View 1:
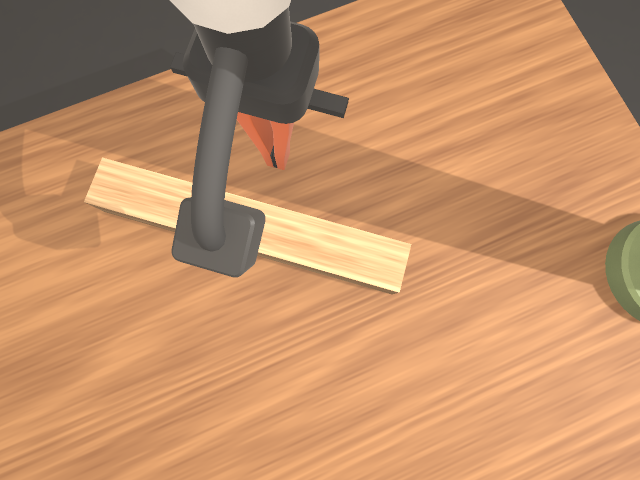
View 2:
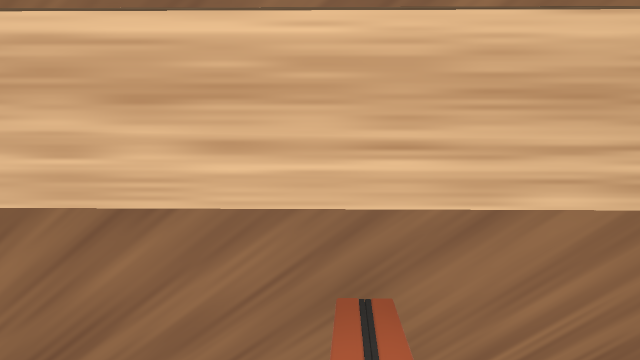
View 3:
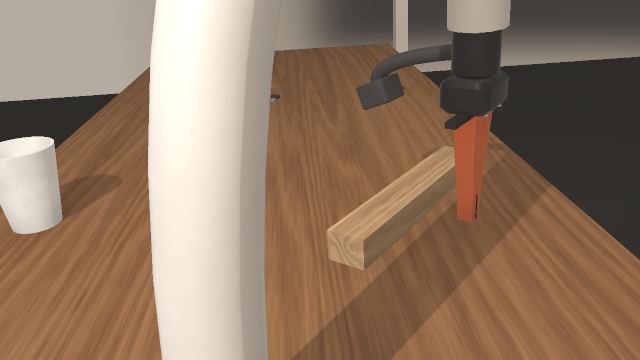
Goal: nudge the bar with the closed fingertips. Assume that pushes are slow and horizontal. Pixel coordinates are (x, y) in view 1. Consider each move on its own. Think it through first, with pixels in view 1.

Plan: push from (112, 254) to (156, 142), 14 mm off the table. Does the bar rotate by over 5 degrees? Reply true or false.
Center of mass: (249, 227)
Looking along the push, its line passes 96 mm left of the center of mass.
Pushing on the left turns it clockwise.
Answer: true

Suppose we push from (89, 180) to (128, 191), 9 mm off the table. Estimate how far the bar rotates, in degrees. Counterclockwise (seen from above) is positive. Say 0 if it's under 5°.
Center of mass: (249, 227)
Looking along the push, its line passes 2 mm left of the center of mass.
That leaves almost no lever to turn it.
Answer: 0
